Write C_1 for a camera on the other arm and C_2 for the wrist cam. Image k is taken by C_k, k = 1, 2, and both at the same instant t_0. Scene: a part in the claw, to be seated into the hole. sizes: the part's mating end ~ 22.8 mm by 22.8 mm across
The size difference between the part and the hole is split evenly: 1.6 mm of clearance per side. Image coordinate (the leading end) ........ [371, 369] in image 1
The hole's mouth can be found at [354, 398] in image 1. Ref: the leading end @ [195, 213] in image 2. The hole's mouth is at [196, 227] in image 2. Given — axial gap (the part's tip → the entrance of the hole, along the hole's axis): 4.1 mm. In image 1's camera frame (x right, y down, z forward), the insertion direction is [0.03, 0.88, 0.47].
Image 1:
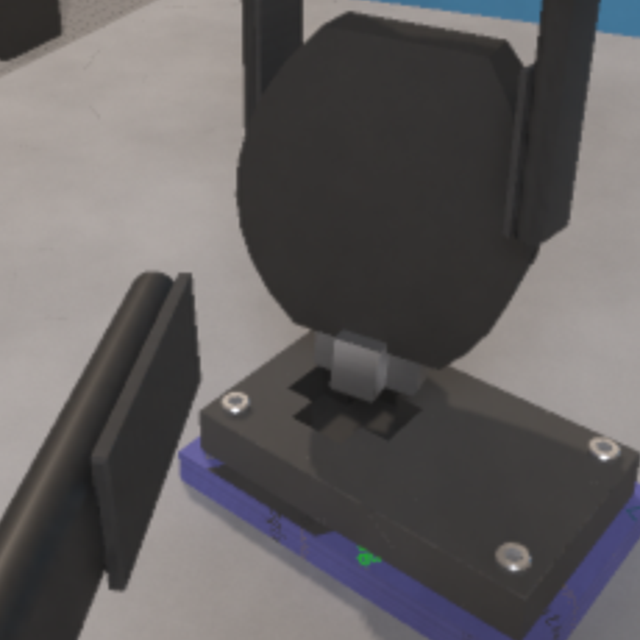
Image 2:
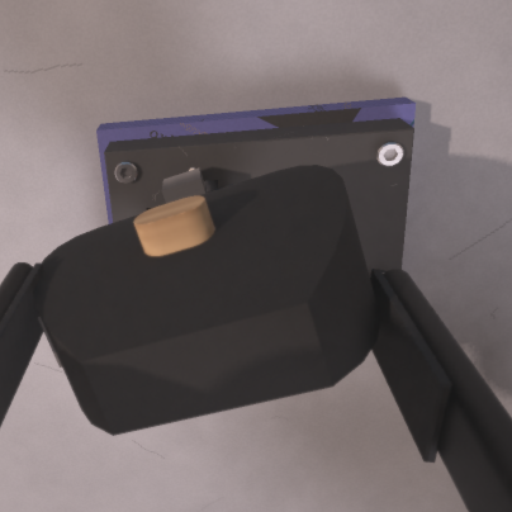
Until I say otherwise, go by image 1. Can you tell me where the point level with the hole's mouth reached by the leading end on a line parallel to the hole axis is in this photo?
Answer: [370, 385]

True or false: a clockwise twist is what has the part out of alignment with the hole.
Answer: False

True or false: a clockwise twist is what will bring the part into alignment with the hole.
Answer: True

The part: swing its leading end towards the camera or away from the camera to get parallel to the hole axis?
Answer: Away

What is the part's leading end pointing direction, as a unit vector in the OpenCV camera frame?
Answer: [-0.06, 0.90, 0.42]

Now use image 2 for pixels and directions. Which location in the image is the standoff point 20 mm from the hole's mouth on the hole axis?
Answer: [195, 261]

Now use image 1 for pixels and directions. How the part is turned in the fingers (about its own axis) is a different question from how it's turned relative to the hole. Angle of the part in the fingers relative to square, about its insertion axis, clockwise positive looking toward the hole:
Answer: -18°

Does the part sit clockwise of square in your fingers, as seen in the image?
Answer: No

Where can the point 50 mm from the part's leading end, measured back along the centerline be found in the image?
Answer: [398, 151]

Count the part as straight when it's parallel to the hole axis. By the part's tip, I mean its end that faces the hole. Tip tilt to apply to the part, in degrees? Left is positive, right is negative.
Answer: -4°

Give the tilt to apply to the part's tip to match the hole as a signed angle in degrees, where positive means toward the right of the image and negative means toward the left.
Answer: +4°

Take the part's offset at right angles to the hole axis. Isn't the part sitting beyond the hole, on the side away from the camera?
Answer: Yes

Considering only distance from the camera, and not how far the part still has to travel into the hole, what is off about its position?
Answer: It is too far from the camera

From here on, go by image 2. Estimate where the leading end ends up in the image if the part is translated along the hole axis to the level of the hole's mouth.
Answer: [195, 207]

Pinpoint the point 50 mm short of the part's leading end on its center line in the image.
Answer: [199, 297]

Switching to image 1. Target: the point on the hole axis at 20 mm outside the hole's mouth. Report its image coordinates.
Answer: [356, 319]
